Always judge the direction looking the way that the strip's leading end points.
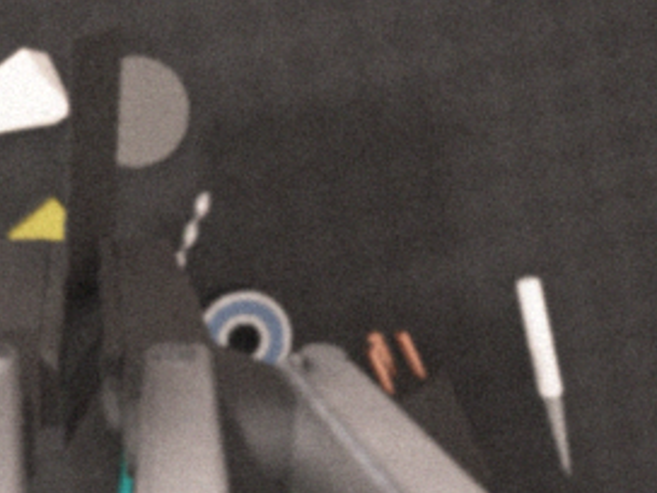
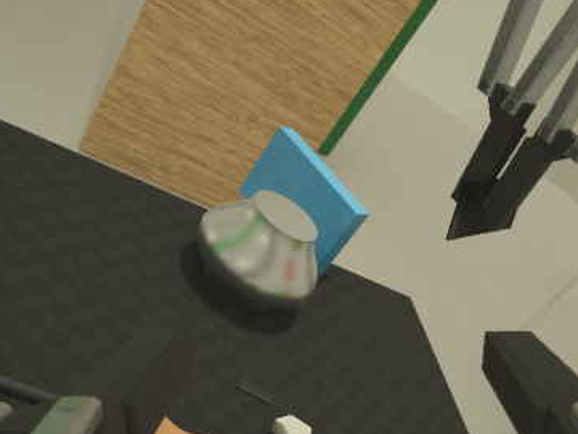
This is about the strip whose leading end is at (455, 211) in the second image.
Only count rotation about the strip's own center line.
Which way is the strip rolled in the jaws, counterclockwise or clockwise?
clockwise

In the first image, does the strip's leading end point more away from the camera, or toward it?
away
